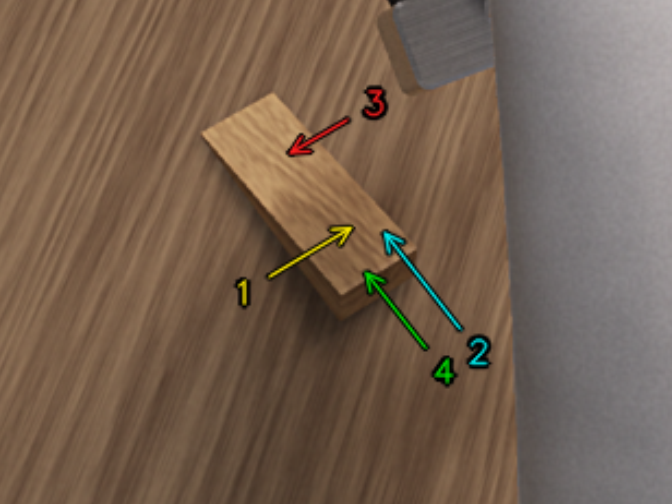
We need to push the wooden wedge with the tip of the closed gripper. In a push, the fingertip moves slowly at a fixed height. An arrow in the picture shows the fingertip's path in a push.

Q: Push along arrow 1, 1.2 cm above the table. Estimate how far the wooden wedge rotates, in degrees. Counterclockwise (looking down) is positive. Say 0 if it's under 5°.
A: 15

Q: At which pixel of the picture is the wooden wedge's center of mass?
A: (323, 219)

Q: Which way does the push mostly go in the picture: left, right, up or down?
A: right

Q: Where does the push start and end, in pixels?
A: From (269, 276) to (350, 228)
